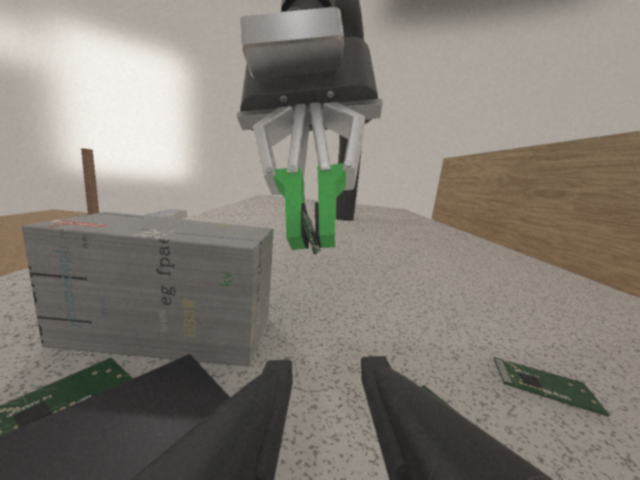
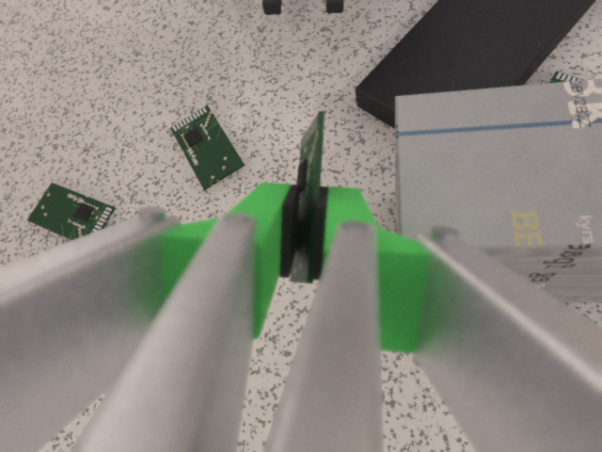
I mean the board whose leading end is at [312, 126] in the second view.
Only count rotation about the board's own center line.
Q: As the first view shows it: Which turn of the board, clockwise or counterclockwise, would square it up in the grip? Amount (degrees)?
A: clockwise, 15°
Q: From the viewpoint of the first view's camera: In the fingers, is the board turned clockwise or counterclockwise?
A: counterclockwise
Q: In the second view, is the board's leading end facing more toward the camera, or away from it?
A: away
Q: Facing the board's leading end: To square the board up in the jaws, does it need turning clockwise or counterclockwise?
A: clockwise
